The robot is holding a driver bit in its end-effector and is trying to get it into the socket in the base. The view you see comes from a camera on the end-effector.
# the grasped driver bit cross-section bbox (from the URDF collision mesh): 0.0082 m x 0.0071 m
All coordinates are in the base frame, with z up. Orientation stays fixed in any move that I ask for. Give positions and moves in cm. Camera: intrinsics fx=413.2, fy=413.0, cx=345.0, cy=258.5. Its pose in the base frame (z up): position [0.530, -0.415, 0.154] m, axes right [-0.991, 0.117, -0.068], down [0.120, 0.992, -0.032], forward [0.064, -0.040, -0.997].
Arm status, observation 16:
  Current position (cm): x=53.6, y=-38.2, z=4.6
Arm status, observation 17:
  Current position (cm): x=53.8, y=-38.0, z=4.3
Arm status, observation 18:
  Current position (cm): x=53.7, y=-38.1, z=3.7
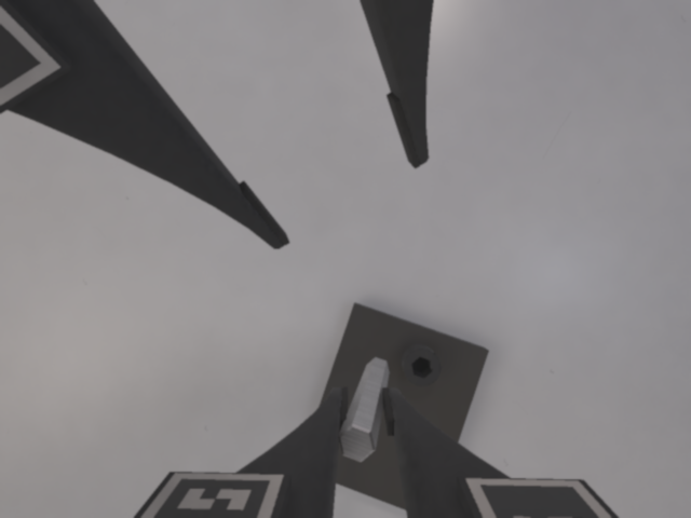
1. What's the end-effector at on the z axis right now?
3.7 cm
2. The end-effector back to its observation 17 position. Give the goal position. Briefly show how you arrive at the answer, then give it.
Now at x=53.7, y=-38.1, z=3.7
Move by x=0.1, y=0.1, z=0.6
x: 53.7 + 0.1 = 53.8
y: -38.1 + 0.1 = -38.0
z: 3.7 + 0.6 = 4.3
Answer: x=53.8, y=-38.0, z=4.3
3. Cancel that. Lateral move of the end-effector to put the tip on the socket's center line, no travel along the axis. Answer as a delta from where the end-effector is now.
x=-1.7, y=0.8, z=0.0
